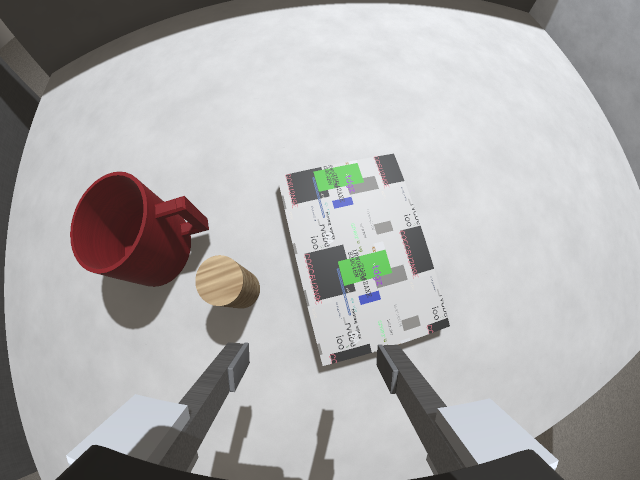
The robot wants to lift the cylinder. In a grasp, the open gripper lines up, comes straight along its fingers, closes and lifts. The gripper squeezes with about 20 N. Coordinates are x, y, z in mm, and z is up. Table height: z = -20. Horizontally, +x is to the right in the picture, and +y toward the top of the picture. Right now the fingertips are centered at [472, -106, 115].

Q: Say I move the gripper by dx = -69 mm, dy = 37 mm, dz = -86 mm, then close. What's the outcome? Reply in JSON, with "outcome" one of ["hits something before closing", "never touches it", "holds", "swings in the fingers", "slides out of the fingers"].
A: {"outcome": "holds"}

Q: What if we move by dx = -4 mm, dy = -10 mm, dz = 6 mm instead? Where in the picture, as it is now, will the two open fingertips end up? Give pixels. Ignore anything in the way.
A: [238, 373] and [371, 376]

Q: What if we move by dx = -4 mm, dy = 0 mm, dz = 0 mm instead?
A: [242, 352] and [369, 354]

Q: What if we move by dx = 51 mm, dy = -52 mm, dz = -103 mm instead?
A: [336, 397] and [408, 393]

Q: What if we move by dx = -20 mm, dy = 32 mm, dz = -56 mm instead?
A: [239, 295] and [329, 298]

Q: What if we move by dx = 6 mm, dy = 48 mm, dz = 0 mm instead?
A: [264, 257] and [386, 258]

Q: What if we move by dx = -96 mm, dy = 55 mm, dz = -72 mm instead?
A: [158, 264] and [228, 267]

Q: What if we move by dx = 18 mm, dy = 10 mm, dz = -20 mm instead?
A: [290, 331] and [400, 330]

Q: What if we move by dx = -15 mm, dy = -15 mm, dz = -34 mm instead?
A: [237, 368] and [339, 372]
